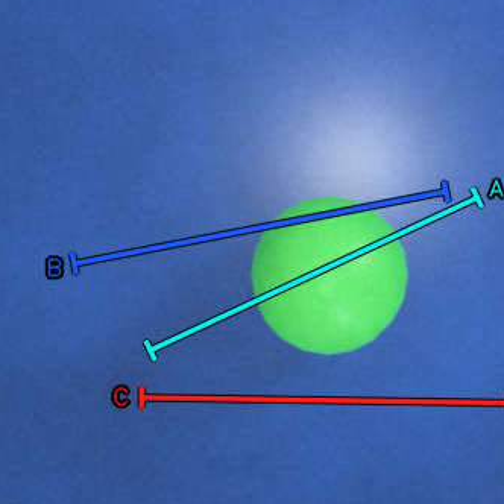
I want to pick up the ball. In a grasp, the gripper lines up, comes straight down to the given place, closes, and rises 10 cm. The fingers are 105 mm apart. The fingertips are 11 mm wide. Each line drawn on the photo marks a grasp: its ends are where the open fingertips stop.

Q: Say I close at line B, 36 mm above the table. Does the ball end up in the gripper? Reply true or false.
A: false
